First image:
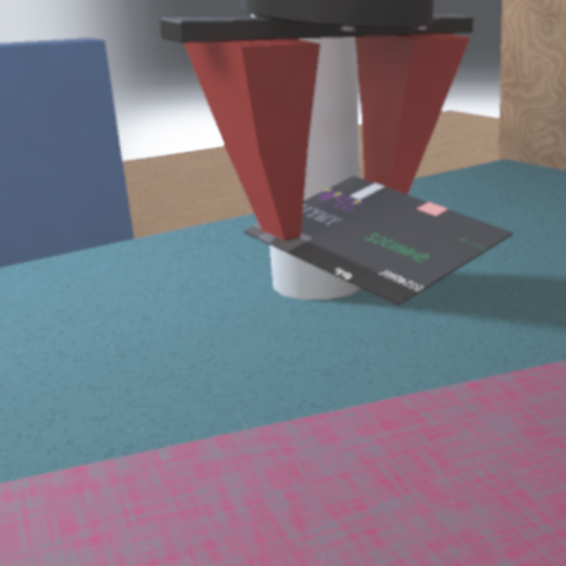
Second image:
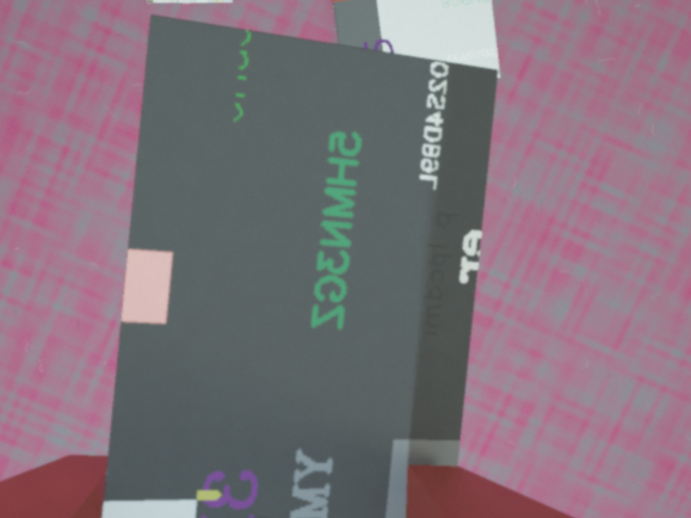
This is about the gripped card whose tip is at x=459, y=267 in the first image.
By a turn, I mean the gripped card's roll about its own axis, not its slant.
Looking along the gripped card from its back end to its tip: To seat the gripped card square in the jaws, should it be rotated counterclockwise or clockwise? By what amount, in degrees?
counterclockwise, 15.6 deg

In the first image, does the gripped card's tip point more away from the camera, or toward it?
toward

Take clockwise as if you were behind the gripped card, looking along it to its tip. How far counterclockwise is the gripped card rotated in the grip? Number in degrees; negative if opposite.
-15.6
